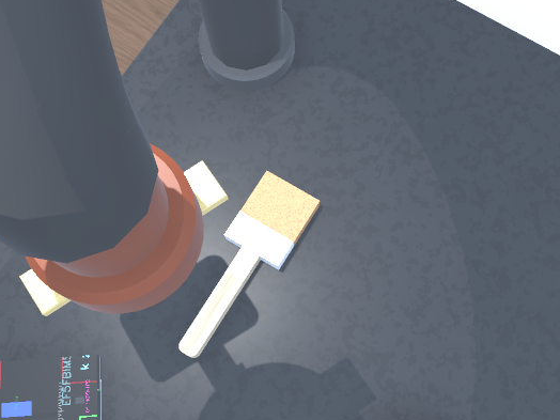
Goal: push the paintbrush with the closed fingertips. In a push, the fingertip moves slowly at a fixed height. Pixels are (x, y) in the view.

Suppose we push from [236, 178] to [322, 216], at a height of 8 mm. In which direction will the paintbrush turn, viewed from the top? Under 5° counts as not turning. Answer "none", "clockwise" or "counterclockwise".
clockwise
